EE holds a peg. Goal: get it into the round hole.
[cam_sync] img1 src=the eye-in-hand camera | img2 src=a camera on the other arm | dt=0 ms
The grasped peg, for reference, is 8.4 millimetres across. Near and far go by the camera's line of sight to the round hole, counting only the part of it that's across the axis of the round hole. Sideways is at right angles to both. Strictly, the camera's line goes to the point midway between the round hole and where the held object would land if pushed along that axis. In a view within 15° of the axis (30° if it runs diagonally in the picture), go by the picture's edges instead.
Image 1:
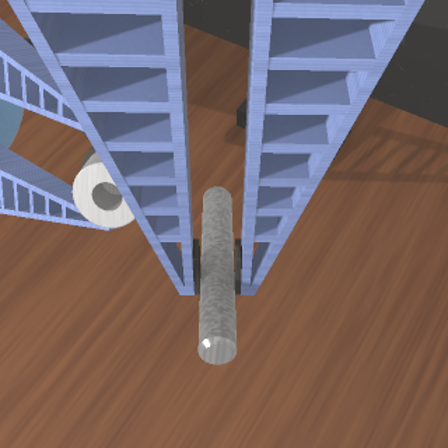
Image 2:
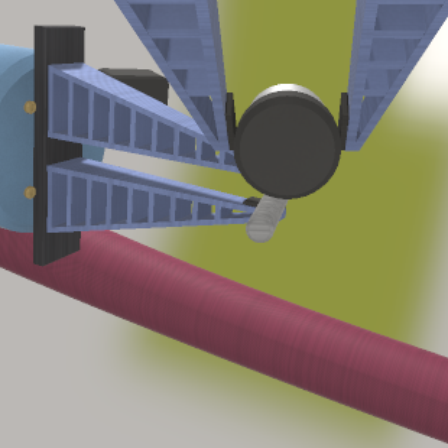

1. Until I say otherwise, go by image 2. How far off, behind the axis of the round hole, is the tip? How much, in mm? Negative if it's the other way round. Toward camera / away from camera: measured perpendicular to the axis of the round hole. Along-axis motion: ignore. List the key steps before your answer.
Image 2: tip at x=259, y=230, round hole at x=287, y=124
Image 1: tip at x=217, y=197, round hole at x=107, y=196
Let g be the gap along the axis, d the offset away from image 2's camera, and s the offset to the right in image 2
s ≈ -6.0 mm
In image 2 it looks -31.1 mm out along the axis: 0.25 g - 0.97 d - 0.07 s = -31.1
In image 1 it looks -16.2 mm out along the axis: 0.44 g - 0.45 d + 0.78 s = -16.2
Solving: g = 9.6 mm, d = 35.0 mm
So: 35.0
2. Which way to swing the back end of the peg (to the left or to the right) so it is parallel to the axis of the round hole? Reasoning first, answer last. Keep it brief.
Tip at x=259, y=230
30 mm back along its center line: x=274, y=201
If it were straight, that would be at x=262, y=194
The difference has a component of 11.8 px to the right
At about 2.97 px/mm, that's 11.8 / 2.97 = 4.0 mm
Its back end leans asin(4.0 / 30) = 8° that way, so its tip points to the left
So: Left
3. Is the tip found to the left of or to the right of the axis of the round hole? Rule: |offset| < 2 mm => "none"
Left
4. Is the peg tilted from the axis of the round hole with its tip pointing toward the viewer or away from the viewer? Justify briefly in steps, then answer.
Tip at x=259, y=230
30 mm back along its center line: x=274, y=201
If it were straight, that would be at x=262, y=194
The difference has a component of 6.0 px away from the viewer
At about 2.78 px/mm, that's 6.0 / 2.78 = 2.2 mm
Its back end leans asin(2.2 / 30) = 4° that way, so its tip points toward the viewer
So: Toward
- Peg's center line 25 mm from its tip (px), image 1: x=217, y=244
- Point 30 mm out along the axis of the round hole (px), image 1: x=83, y=238
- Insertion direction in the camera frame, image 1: [0.02, -0.53, 0.85]
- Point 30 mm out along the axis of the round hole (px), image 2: x=287, y=100
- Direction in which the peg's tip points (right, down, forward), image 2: [-0.10, 0.22, -0.97]
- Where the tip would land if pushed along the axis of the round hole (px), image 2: x=257, y=244
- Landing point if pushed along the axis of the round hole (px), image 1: x=219, y=185
